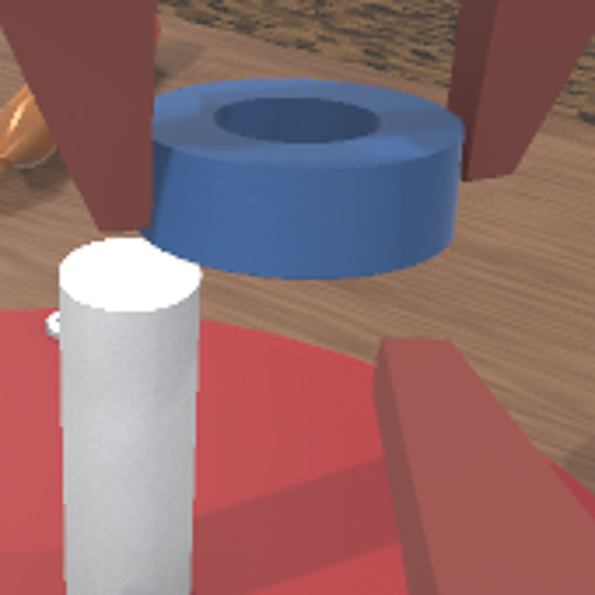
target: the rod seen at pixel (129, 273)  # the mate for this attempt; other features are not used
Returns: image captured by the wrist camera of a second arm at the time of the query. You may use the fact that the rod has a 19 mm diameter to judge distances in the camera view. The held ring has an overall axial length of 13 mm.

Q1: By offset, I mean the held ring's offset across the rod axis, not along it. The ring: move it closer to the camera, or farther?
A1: Farther
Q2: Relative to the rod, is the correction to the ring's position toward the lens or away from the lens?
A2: Away from the lens
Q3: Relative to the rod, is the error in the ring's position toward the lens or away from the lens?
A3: Toward the lens
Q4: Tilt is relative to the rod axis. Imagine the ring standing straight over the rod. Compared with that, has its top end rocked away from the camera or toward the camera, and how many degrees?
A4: Away from the camera, 9 degrees.
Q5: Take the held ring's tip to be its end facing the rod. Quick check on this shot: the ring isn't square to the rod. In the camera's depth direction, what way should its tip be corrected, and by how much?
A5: Away from the camera, 9°
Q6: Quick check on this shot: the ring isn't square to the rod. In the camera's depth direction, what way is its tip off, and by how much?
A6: Toward the camera, 9°
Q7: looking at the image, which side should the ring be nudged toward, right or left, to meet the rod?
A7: left
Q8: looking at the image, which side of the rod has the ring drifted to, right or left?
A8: right
